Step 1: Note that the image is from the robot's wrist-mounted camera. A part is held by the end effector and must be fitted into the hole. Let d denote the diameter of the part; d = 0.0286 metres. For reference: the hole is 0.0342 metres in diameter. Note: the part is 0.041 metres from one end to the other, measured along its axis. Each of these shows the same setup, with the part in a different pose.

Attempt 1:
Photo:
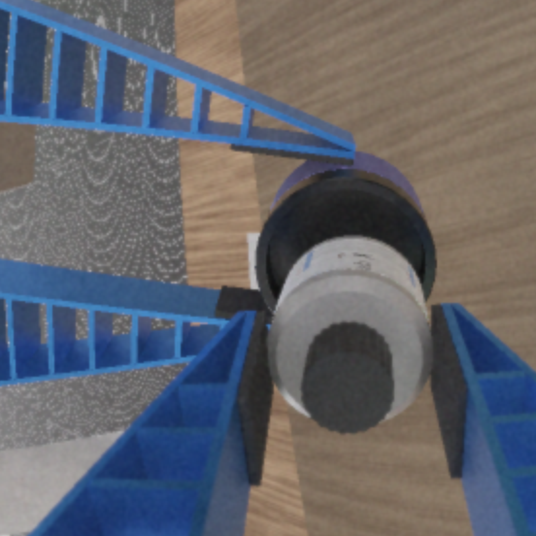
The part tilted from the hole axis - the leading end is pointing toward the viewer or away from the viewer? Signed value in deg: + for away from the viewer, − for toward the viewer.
3

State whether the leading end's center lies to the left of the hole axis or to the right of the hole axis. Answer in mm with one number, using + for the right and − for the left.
2

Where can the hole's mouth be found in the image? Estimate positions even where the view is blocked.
(345, 267)

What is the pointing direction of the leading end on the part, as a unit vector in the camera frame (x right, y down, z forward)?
[0.02, -0.30, 0.95]

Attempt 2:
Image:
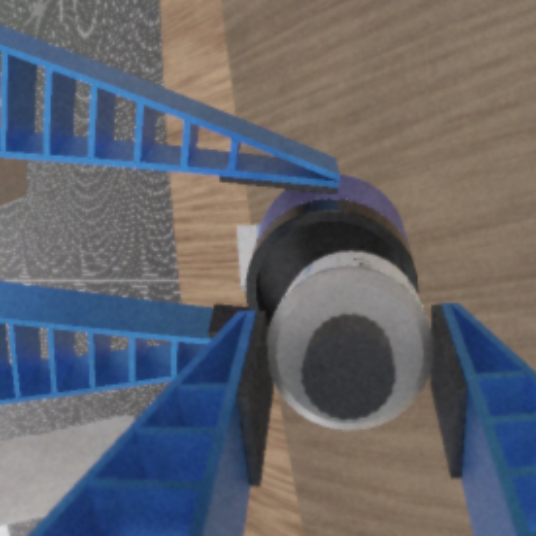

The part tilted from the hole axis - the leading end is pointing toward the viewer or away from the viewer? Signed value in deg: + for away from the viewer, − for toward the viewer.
15

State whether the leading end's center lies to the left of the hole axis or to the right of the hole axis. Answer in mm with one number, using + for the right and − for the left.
4

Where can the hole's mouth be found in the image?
(331, 293)

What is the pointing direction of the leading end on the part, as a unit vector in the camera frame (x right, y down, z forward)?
[0.01, -0.13, 0.99]

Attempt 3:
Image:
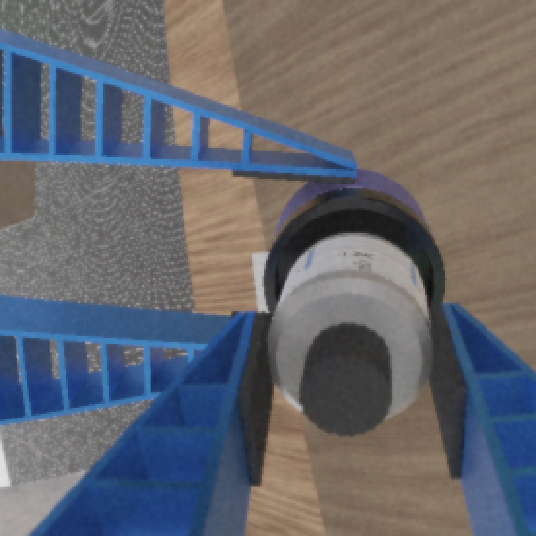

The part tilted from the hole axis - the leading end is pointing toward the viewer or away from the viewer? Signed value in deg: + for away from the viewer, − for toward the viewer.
0

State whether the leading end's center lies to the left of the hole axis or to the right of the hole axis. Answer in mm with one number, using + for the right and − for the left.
0

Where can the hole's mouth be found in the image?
(354, 286)

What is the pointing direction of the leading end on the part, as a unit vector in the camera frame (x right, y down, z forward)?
[0.04, -0.33, 0.94]

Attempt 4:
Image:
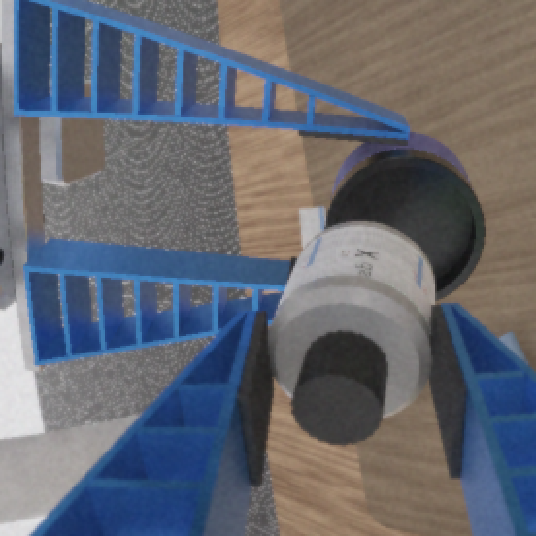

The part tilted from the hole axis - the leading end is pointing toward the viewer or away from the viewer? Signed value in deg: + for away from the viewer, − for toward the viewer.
-6

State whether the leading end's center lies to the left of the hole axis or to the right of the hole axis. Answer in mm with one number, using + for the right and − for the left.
-9

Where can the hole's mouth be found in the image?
(405, 235)

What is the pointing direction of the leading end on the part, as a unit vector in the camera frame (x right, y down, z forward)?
[0.12, -0.47, 0.88]

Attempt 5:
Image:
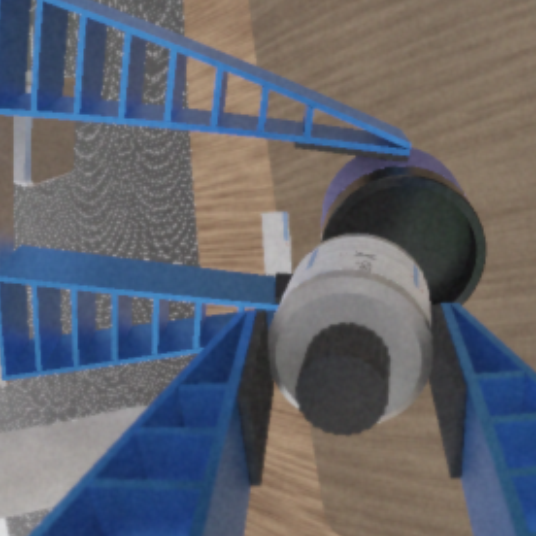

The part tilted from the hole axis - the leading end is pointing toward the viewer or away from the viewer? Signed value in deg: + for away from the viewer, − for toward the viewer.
4

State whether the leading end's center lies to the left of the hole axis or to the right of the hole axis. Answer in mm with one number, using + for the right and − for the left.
-11

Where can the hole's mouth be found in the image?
(403, 256)

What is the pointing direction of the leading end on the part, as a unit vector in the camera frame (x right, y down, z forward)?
[0.08, -0.32, 0.94]

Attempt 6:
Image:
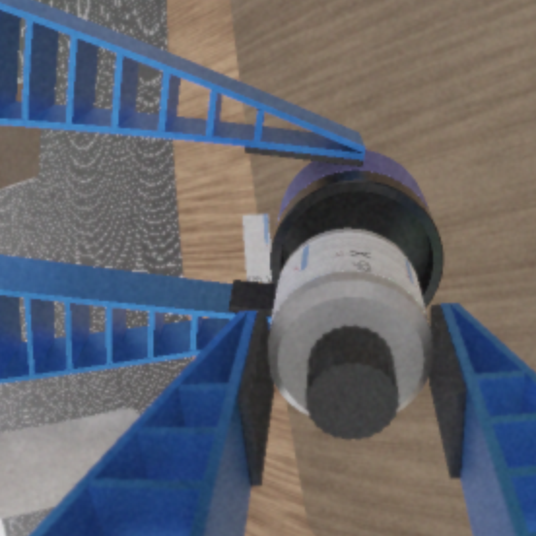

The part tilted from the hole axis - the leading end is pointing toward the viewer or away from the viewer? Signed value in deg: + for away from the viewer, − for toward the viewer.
0

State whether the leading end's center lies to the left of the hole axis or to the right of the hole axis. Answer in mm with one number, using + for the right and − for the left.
-2

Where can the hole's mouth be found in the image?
(357, 264)

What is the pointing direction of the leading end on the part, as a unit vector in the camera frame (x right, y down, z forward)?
[-0.02, -0.38, 0.92]

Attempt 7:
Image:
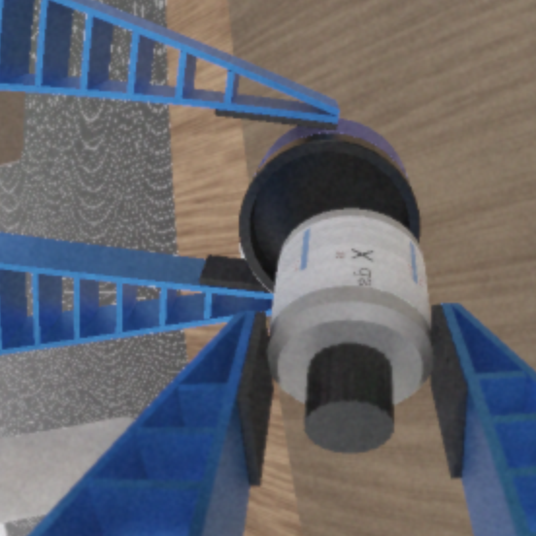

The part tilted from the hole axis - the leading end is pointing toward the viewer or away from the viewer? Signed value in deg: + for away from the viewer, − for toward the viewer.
-20

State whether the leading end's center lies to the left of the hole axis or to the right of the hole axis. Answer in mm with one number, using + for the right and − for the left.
5

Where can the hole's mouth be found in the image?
(329, 230)

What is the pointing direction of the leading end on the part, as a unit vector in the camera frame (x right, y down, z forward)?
[0.01, -0.65, 0.76]

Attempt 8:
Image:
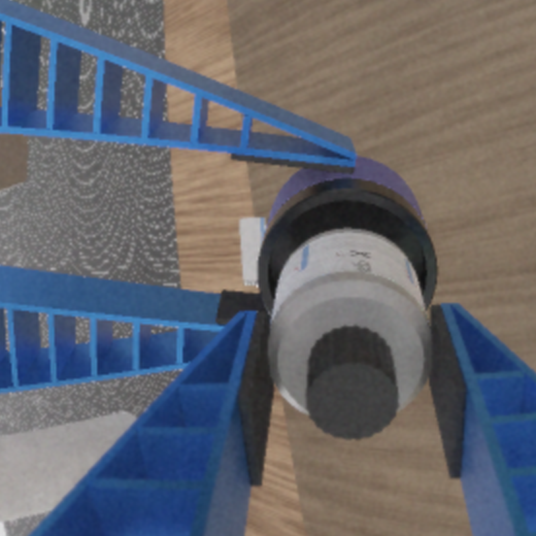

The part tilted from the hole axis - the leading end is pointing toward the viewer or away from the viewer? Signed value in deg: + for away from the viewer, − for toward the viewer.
0

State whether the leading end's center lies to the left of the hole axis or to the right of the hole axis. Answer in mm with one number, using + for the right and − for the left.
0

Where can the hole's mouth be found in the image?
(347, 276)

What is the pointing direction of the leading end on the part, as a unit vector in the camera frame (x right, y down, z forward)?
[-0.02, -0.38, 0.92]
